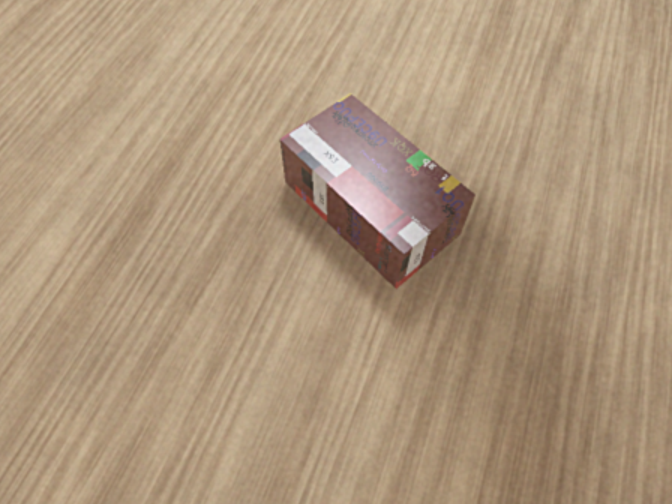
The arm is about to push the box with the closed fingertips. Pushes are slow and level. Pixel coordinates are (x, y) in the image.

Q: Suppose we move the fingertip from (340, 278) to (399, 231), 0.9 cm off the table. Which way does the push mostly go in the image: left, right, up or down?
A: right

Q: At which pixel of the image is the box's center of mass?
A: (372, 187)

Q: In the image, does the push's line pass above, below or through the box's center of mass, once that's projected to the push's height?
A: Below it

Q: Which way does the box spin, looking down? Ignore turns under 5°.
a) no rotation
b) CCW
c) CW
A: b
